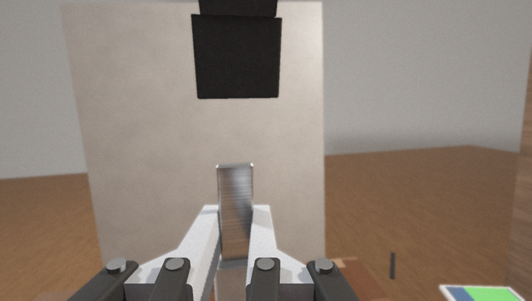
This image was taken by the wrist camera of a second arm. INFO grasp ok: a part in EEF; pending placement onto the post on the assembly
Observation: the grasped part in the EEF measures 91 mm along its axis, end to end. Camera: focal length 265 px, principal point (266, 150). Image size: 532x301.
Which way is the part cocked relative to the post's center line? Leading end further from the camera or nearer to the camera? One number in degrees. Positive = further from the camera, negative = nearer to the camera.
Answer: 2
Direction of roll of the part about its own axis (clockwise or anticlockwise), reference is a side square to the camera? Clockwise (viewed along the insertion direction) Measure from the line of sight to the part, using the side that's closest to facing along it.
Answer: anticlockwise
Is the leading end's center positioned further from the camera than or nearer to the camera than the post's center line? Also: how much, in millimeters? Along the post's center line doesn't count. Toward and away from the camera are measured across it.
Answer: 6.4 mm nearer
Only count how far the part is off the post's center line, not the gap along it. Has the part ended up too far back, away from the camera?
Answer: No
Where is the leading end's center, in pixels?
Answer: (237, 94)
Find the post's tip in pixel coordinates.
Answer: (234, 163)
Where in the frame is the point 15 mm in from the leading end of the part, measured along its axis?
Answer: (236, 41)
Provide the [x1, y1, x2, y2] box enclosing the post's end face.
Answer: [218, 161, 251, 165]
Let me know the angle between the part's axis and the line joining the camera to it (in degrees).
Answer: 79
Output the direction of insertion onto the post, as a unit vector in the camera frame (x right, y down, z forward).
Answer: [-0.02, 0.93, 0.36]
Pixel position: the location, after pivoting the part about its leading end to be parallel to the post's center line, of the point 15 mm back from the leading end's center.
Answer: (236, 41)
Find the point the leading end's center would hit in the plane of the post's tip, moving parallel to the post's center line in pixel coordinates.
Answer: (239, 171)
